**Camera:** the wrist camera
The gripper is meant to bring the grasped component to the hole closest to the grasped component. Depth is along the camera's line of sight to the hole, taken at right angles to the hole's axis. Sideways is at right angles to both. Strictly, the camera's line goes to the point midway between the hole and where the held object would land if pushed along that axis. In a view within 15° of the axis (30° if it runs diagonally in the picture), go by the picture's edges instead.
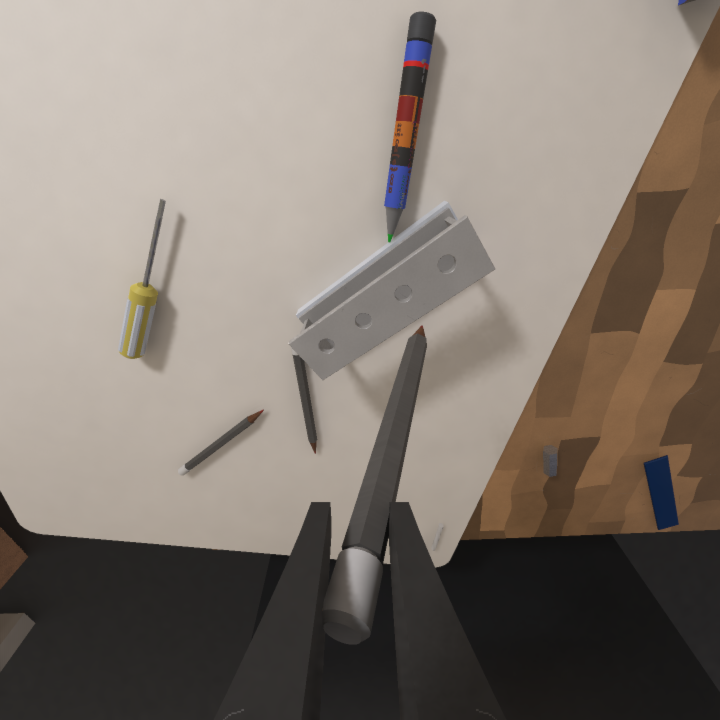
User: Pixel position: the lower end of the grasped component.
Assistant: (421, 326)
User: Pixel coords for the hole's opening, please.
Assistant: (403, 293)
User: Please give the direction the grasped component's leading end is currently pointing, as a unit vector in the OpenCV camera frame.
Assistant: [0.26, -0.48, 0.84]
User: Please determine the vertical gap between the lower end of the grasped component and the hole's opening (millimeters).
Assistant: 36.6 mm
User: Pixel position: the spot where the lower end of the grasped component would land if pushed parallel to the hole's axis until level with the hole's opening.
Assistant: (410, 295)
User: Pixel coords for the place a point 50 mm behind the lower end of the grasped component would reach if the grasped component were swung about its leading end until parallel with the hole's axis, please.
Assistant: (451, 401)
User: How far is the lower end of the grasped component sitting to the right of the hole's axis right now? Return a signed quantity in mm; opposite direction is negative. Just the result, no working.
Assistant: 2.6
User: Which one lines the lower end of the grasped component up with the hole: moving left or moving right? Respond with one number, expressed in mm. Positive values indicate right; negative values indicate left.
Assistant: -2.6
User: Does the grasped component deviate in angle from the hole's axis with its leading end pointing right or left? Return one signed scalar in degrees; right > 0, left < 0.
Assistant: 14
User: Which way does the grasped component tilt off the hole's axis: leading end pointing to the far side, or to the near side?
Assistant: far side
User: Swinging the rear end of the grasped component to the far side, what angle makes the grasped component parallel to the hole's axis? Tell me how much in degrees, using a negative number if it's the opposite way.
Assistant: 6
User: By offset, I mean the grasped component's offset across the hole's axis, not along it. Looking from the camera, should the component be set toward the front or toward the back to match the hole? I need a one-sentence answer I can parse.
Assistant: It should be set toward the front.
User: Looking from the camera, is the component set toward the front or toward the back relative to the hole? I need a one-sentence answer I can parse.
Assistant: It is set toward the back.
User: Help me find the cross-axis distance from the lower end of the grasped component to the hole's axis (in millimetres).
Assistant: 3.4 mm
